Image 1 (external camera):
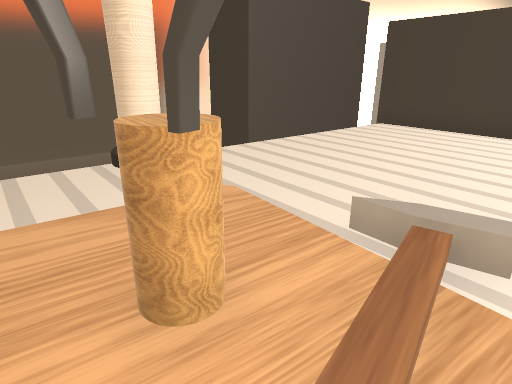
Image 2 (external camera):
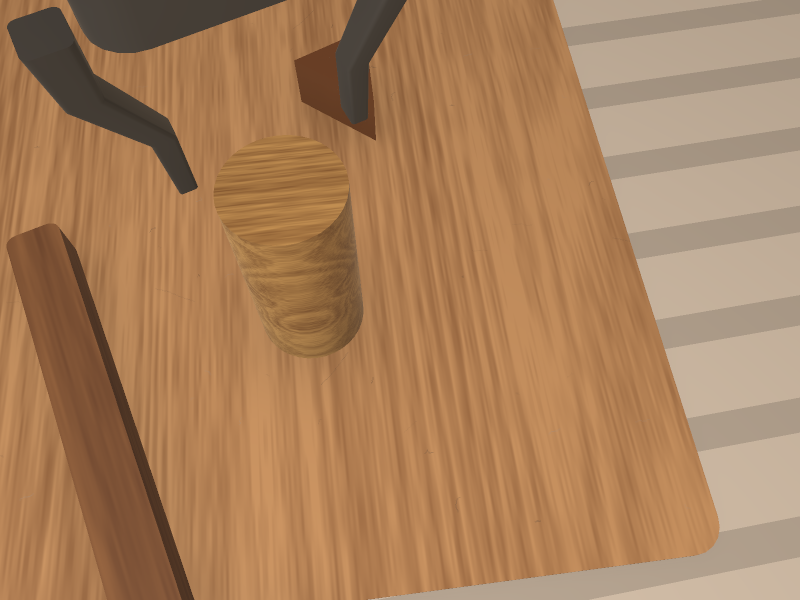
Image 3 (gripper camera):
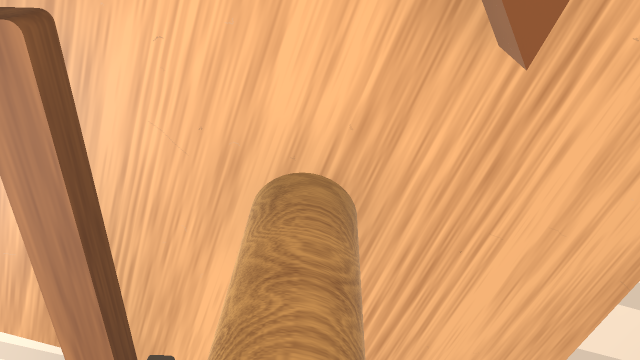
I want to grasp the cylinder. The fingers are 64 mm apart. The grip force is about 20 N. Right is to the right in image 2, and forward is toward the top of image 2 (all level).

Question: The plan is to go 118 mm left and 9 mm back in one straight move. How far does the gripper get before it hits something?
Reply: All the way
